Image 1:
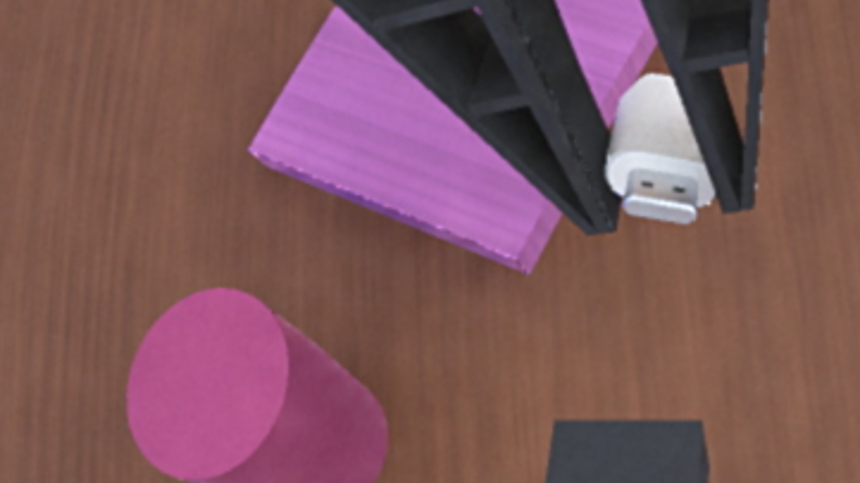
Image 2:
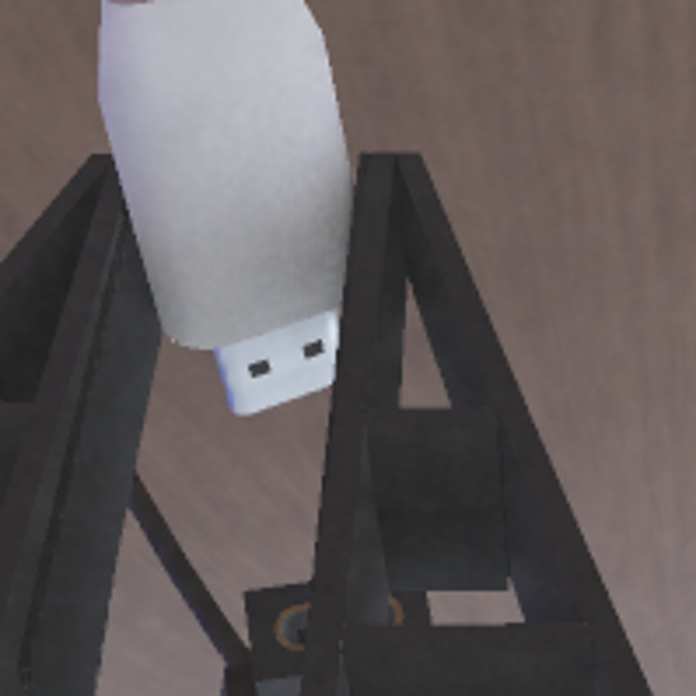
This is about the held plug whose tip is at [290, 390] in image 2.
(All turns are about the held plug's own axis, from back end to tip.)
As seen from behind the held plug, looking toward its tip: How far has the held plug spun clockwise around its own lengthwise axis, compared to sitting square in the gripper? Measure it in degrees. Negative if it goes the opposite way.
-26
